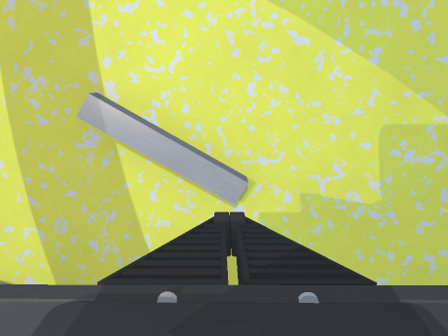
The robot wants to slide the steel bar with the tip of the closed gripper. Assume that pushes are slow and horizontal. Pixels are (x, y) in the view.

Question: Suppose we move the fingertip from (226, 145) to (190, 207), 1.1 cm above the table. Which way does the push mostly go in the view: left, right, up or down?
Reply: down

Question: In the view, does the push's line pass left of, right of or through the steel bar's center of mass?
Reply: Right of it

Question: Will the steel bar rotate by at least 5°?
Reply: Yes
